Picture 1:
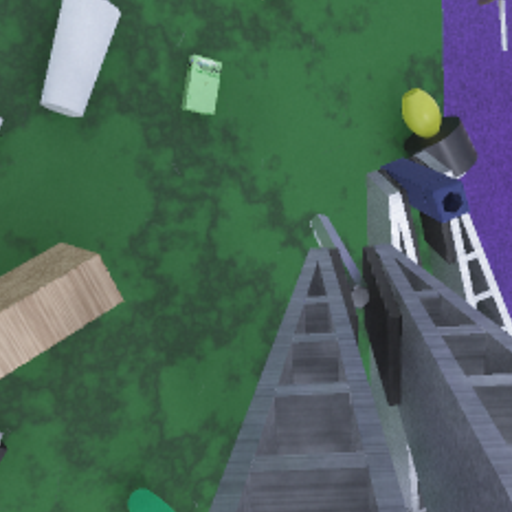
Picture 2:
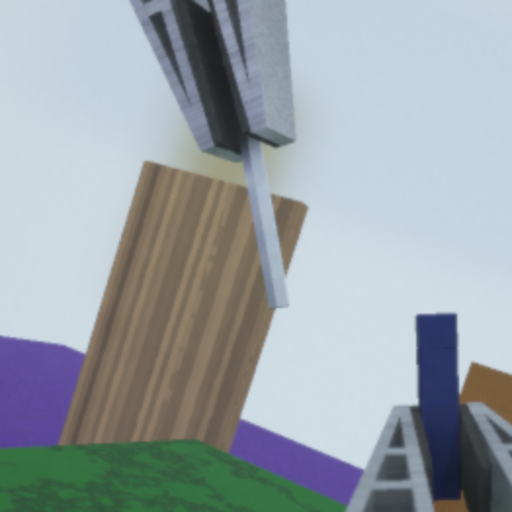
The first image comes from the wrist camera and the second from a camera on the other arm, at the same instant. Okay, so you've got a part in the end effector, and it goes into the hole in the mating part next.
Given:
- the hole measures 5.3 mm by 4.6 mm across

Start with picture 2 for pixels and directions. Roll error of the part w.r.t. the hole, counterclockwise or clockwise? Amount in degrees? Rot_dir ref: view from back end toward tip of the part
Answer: Unclear from this view: somewhere between 21° clockwise and 7° counterclockwise. I'd look again from closer, or from another side.
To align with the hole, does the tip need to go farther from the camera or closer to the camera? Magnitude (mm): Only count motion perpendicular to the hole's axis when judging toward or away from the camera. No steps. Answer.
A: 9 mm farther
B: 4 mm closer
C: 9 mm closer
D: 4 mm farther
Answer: C
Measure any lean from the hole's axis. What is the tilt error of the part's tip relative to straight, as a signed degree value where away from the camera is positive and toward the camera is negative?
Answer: +2°
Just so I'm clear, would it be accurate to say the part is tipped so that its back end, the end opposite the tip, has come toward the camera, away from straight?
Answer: Yes
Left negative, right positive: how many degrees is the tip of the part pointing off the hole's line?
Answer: 7°
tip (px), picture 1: (319, 222)
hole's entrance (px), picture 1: (452, 202)
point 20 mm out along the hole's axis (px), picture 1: (496, 223)
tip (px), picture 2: (279, 307)
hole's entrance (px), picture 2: (435, 313)
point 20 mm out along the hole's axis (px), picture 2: (432, 205)
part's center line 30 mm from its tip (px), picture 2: (252, 156)
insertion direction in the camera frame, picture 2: [0.04, 0.99, 0.11]
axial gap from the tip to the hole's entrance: 2 mm
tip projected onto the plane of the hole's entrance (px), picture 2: (280, 320)
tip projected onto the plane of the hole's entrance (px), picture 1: (316, 220)
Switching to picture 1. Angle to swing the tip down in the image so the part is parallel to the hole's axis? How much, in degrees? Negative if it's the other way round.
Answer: +4
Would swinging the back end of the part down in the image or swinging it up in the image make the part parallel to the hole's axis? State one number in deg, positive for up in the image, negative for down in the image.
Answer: +4
